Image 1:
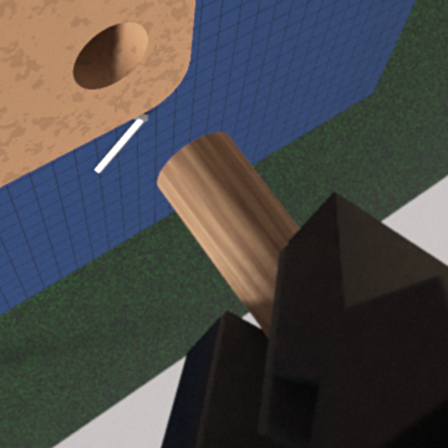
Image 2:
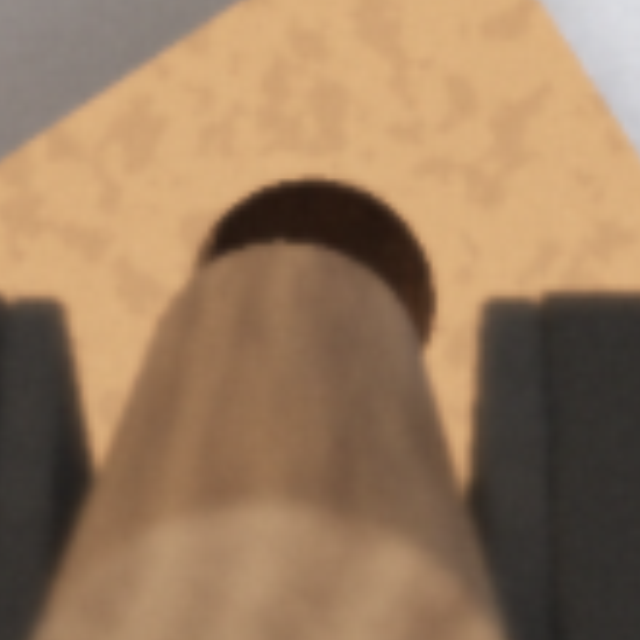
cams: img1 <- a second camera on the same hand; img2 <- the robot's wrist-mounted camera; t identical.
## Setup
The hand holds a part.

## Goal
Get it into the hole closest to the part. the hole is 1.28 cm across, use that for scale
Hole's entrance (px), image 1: (111, 57)
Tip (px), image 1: (194, 162)
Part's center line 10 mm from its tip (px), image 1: (235, 217)
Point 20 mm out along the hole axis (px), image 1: (192, 158)
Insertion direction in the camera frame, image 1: [-0.62, -0.77, 0.14]
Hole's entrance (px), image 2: (311, 302)
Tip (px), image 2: (284, 382)
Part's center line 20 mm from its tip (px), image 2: (280, 471)
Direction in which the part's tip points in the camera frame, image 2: [-0.02, -0.23, 0.97]
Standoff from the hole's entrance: 21.4 mm
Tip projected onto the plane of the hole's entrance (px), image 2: (296, 329)
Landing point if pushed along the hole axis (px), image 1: (106, 52)
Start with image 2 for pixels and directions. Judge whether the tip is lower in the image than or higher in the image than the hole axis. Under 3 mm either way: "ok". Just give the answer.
ok
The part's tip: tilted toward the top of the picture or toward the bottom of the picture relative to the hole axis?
Up
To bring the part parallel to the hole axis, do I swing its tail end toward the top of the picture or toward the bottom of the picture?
Up
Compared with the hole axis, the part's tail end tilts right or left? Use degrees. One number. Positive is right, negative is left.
1
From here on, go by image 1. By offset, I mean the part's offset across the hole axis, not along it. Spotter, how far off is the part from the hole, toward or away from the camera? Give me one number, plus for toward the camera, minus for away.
+1.6 mm
